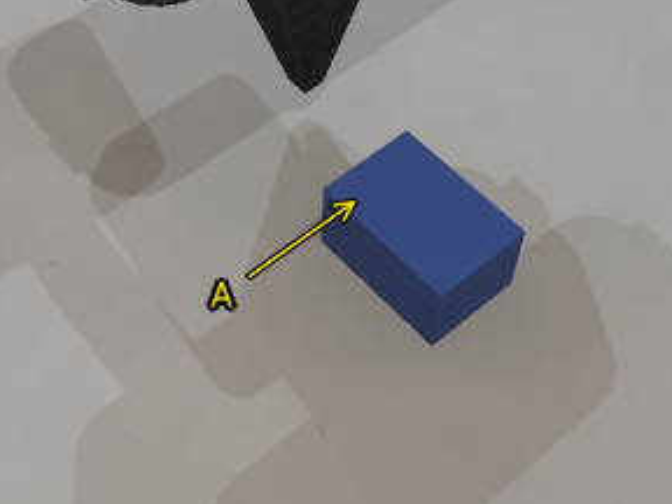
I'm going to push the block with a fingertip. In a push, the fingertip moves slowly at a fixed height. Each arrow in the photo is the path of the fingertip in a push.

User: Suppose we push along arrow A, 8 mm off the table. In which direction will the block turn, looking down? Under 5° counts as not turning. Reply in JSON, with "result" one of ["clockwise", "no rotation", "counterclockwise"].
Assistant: {"result": "clockwise"}
